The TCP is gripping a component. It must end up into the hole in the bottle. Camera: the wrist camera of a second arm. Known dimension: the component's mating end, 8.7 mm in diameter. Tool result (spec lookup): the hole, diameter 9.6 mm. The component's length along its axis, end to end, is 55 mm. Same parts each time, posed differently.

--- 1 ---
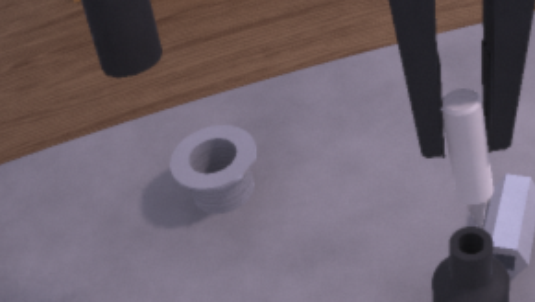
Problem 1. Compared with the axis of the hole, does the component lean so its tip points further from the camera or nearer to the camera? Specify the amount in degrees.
Nearer, 2°
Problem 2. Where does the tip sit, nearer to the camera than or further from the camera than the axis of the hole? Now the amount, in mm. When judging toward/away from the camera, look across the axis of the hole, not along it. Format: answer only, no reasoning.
Nearer, 2 mm
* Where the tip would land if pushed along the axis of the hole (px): (479, 247)

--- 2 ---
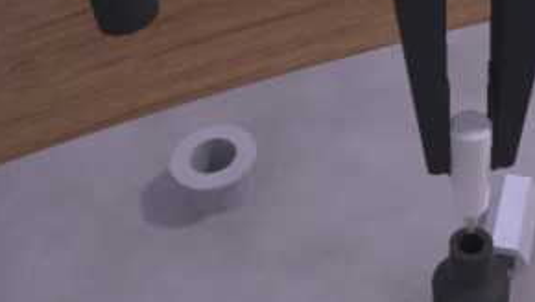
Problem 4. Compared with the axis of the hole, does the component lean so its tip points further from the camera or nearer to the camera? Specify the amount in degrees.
Further, 6°
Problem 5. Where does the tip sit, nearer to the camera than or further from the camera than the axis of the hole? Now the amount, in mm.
Nearer, 2 mm
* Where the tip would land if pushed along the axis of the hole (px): (470, 247)

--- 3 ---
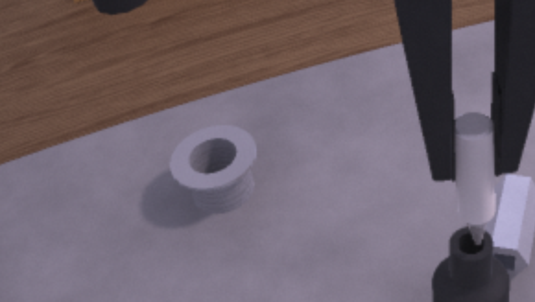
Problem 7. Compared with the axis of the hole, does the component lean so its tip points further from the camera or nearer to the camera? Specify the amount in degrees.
0°
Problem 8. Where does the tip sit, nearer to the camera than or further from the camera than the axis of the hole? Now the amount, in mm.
Nearer, 4 mm
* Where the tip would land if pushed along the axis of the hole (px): (477, 253)

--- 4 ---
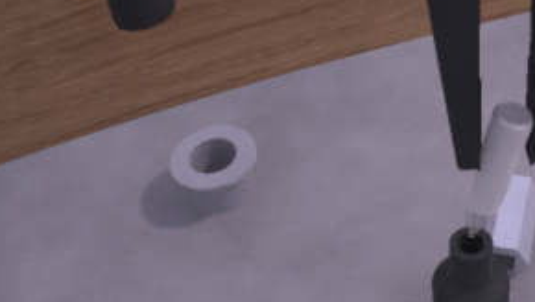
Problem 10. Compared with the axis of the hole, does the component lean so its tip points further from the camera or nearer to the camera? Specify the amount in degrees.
Nearer, 2°
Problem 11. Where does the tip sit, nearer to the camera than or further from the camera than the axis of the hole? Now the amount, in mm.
Nearer, 5 mm
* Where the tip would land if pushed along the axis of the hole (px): (470, 254)

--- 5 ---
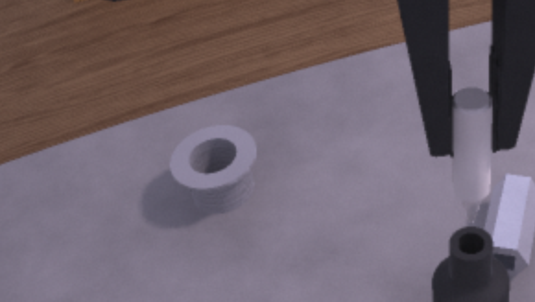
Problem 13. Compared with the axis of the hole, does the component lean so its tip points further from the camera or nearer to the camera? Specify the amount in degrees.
0°
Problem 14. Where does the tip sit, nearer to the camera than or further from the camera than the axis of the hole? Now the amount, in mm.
0 mm
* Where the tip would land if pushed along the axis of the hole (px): (471, 243)

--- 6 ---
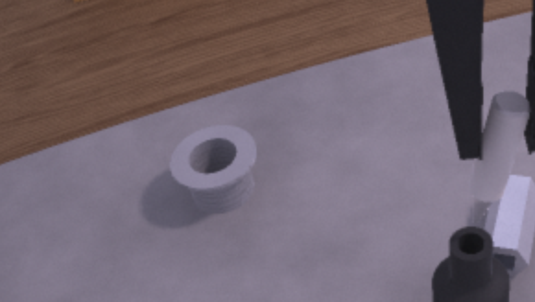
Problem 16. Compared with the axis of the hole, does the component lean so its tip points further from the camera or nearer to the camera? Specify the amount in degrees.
Nearer, 2°
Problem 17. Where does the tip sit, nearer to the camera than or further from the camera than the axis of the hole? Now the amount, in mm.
Further, 4 mm
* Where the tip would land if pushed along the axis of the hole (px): (475, 234)
